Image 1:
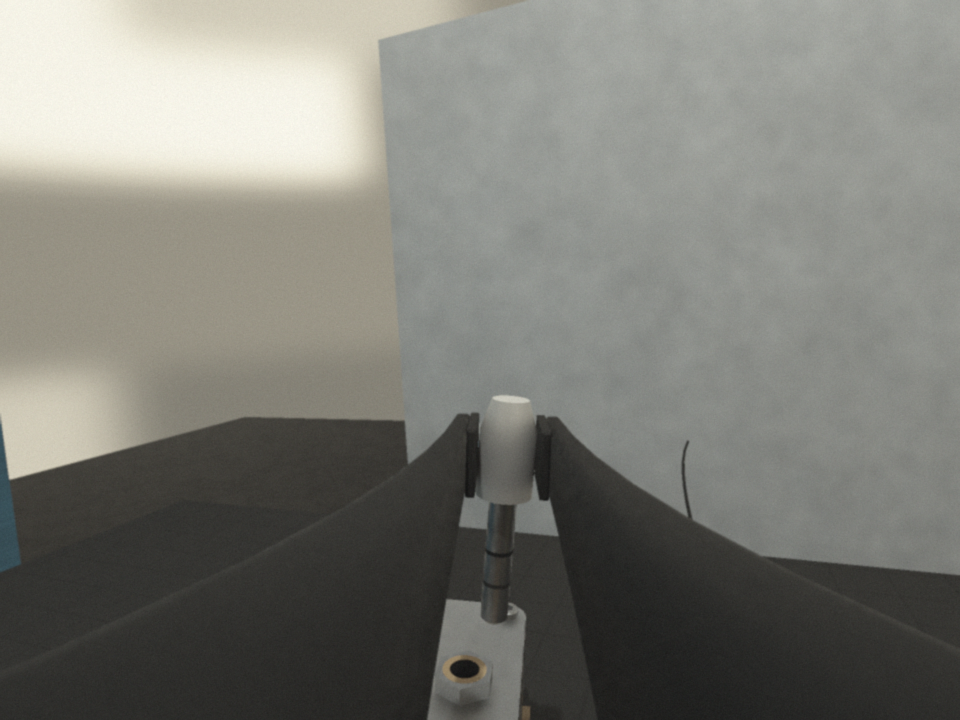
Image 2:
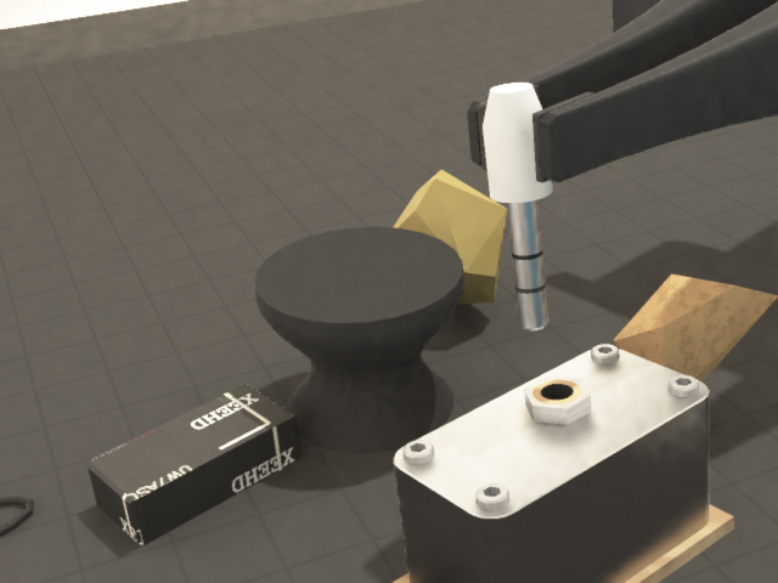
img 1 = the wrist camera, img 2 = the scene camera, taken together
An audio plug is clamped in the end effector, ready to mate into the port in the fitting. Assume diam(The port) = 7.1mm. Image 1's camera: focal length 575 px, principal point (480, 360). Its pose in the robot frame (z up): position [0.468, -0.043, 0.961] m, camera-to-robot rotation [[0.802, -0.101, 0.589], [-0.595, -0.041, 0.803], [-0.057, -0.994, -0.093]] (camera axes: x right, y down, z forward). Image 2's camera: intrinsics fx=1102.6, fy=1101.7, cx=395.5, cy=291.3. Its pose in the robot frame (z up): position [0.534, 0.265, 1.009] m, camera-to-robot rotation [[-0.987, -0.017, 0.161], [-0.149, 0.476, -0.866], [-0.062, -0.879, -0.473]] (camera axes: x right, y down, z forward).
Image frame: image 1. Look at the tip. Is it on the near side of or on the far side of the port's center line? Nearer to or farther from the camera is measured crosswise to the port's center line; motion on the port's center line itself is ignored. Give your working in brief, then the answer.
Image 1: tip at (493, 619), port at (464, 668)
Image 2: tip at (534, 326), port at (557, 391)
Let g be the gap along the axis, d the offset away from image 1's camera, and s the offset to the right in image 1
s ≈ 6.4 mm
In image 1 it looks 10.2 mm out along the axis: 0.83 g + 0.56 d - 0.01 s = 10.2
In image 2 it looks 14.2 mm out along the axis: 0.87 g - 0.38 d + 0.33 s = 14.2
Solving: g = 13.3 mm, d = -1.4 mm
So: near side
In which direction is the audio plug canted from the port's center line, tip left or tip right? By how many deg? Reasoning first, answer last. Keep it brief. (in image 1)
Tip at (493, 619)
50 mm back along its center line: (510, 406)
If it were straight, that would be at (500, 405)
The difference has a component of 10.2 px right
At about 4.52 px/mm, that's 10.2 / 4.52 = 2.3 mm
Its tail end leans asin(2.3 / 50) = 3° that way, so its tip points left
So: left, 3 degrees
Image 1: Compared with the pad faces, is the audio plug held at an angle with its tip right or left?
left
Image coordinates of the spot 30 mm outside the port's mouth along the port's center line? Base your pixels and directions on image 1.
(467, 546)
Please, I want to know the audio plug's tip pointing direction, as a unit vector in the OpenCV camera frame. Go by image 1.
[-0.07, 0.99, 0.12]
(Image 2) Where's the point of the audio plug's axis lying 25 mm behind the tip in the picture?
(523, 216)
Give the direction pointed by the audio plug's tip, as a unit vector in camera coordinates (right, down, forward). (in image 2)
[0.13, 0.92, 0.37]
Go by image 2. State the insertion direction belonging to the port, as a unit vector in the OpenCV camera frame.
[0.11, 0.91, 0.41]
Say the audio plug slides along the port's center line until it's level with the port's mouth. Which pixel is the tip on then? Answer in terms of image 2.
(538, 380)
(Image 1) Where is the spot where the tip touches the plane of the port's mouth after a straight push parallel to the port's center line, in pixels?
(491, 673)
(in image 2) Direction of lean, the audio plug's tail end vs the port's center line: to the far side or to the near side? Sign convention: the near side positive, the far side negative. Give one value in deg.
-2
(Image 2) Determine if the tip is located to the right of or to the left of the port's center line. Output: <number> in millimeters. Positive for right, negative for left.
-3.9
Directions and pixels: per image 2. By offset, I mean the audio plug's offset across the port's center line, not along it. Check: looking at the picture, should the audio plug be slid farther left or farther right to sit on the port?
Farther right
